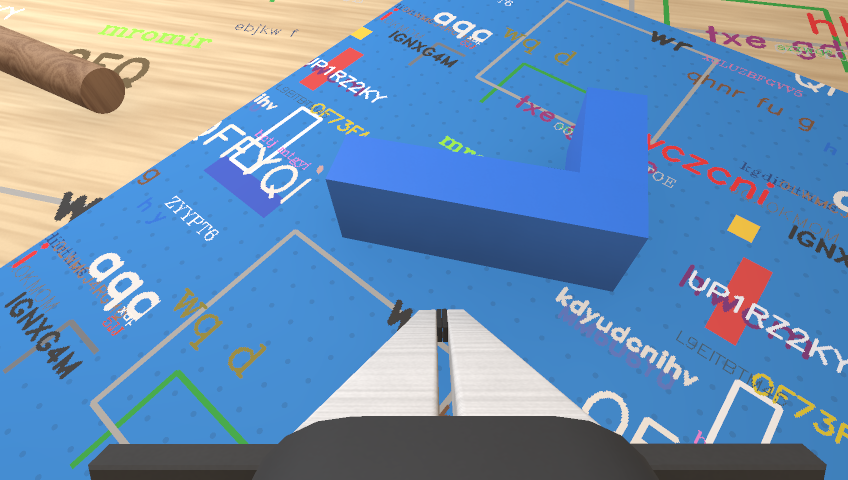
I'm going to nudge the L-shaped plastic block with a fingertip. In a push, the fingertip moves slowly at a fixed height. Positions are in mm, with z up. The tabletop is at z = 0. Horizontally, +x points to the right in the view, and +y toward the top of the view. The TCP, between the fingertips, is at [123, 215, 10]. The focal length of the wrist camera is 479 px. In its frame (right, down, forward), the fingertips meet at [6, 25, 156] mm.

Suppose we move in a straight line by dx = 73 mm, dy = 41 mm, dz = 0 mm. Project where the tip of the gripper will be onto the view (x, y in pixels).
[637, 211]

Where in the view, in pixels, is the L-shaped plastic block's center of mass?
[518, 198]

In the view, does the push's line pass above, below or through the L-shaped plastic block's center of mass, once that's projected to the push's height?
Below it

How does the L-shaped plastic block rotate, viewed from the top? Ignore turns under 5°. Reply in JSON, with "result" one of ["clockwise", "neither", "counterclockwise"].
{"result": "counterclockwise"}

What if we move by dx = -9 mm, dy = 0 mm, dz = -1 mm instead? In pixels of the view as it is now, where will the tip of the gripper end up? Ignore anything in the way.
[414, 317]
